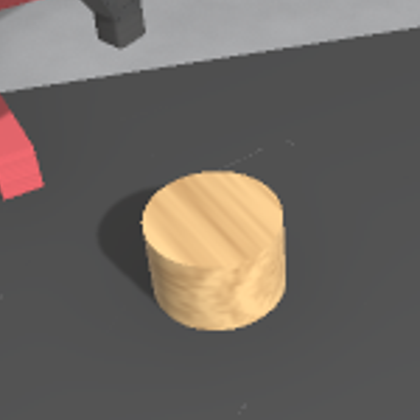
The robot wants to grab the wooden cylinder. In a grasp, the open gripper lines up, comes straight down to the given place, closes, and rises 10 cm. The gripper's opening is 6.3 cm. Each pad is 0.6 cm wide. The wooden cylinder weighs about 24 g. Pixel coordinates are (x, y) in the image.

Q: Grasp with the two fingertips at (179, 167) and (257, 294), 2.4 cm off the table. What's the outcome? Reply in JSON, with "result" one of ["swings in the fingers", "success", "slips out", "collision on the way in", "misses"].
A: {"result": "success"}
